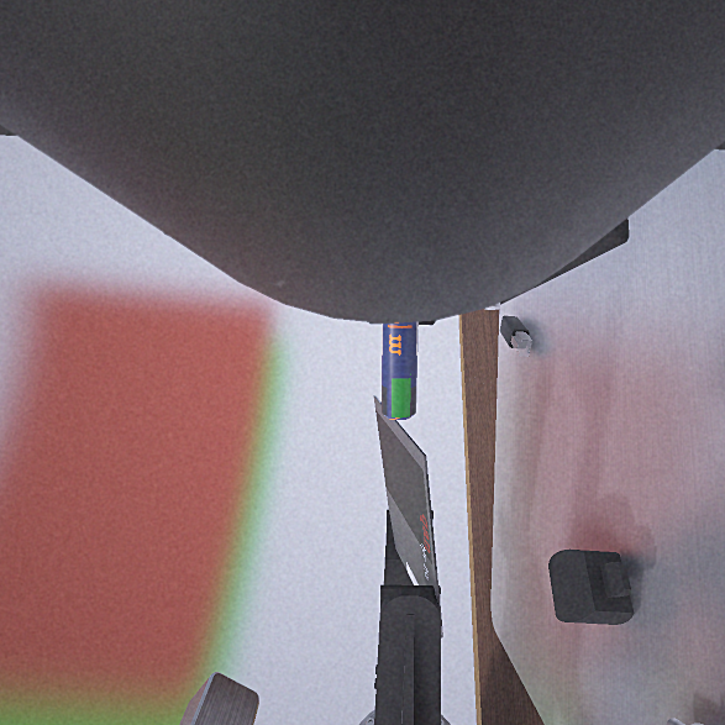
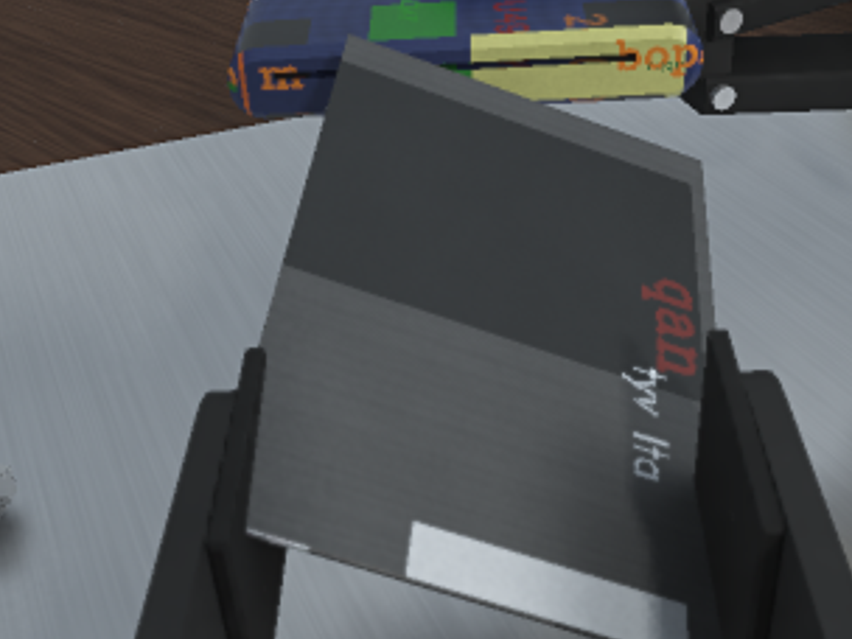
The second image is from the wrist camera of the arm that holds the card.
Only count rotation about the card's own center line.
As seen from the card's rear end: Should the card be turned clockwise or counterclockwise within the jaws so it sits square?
Counterclockwise
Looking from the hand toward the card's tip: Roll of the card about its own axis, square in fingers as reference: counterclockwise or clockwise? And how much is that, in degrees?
Clockwise, 22.7°
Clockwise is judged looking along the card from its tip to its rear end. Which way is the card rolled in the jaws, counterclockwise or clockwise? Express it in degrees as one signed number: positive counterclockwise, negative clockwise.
22.7
